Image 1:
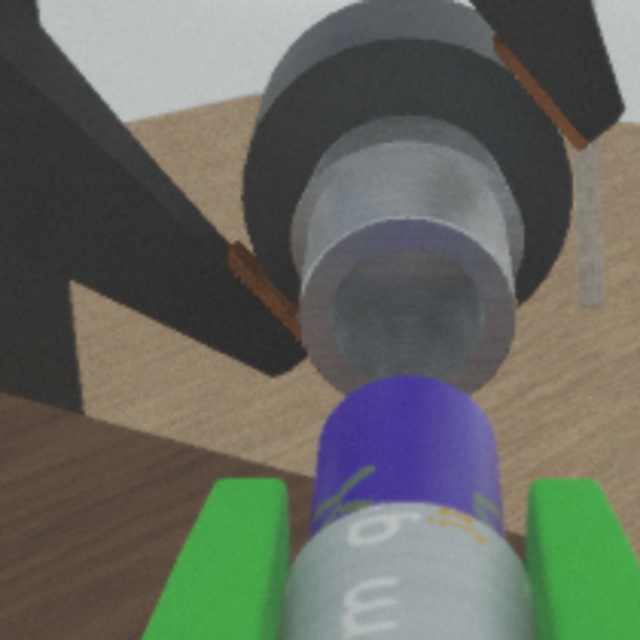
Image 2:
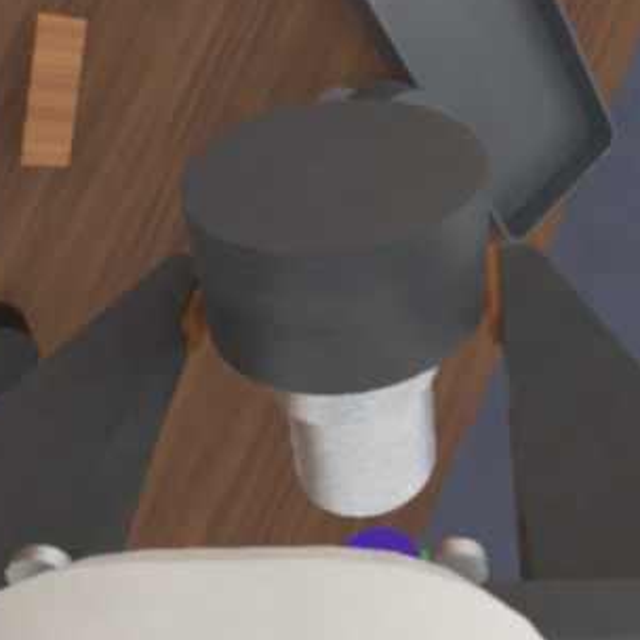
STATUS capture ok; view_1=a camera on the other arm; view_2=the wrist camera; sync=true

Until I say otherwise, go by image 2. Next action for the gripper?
It's lined up and straight, so guide it straight on.
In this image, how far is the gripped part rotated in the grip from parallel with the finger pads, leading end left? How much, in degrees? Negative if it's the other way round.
0
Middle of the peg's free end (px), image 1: [407, 455]
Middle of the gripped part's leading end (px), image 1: [407, 318]
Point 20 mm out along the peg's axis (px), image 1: [407, 362]
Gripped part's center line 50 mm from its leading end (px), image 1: [407, 168]
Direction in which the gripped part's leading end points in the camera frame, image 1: [0.00, 0.40, -0.92]
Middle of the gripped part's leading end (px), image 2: [366, 456]
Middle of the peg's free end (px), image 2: [378, 567]
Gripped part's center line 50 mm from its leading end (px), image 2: [342, 226]
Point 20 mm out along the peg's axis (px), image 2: [370, 498]
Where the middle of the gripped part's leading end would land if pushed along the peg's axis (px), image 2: [378, 567]
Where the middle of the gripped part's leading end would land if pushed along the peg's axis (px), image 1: [407, 455]
